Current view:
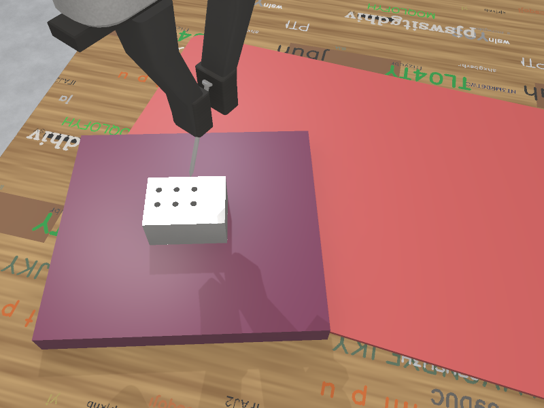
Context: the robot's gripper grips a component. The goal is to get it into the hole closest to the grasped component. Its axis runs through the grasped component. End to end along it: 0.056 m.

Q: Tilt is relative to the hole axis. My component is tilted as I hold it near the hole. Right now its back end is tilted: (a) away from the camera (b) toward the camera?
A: a
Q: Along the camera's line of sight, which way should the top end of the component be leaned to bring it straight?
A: Toward the camera
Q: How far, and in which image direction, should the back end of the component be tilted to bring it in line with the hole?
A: 17° to the left
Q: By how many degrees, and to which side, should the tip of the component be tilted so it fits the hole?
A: 17° to the right
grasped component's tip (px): x=190, y=177
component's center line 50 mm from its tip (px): x=205, y=94
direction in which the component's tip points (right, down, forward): [-0.24, 0.76, 0.60]
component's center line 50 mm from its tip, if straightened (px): x=177, y=109
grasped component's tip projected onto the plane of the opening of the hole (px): x=192, y=189
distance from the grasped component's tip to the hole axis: 1 mm
